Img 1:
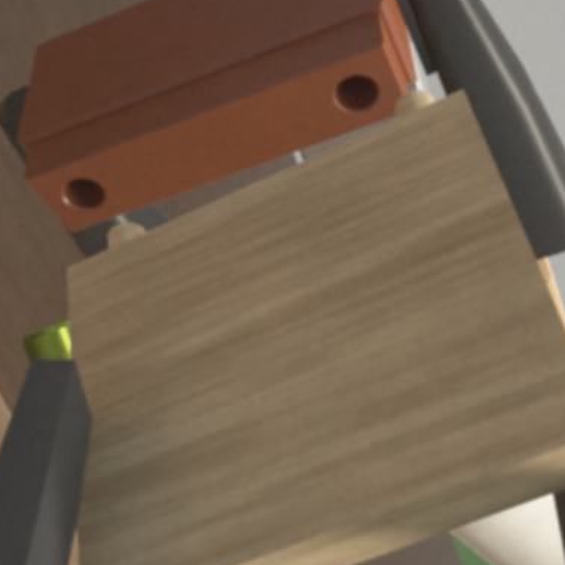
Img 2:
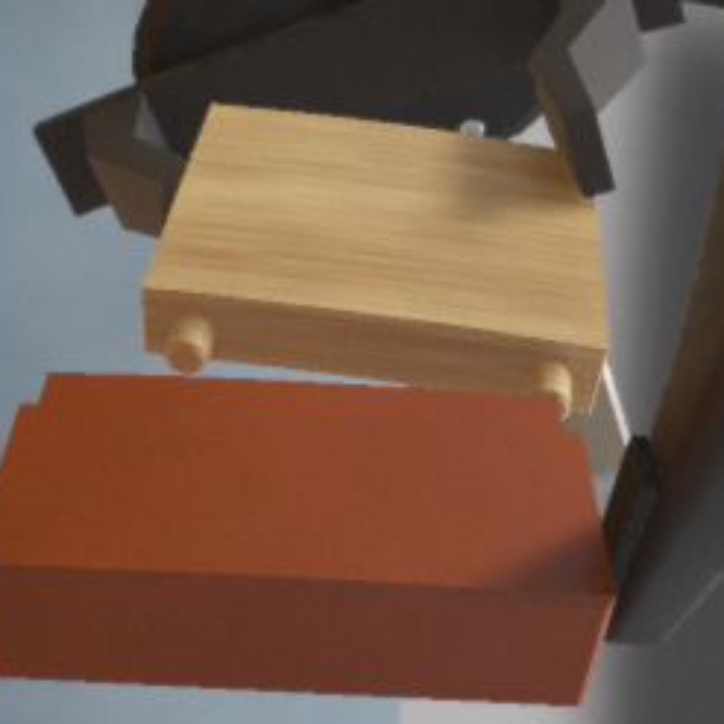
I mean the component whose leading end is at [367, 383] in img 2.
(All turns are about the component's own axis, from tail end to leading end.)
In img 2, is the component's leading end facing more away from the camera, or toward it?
toward
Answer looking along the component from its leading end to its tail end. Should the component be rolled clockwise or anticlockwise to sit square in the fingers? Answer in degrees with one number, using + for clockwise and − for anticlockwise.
-23
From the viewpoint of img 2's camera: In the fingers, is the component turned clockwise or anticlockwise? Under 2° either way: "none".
clockwise
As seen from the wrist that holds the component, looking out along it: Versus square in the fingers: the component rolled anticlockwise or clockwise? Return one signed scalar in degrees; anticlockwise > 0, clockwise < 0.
23
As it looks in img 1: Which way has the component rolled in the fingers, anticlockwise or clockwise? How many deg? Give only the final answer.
anticlockwise, 23°
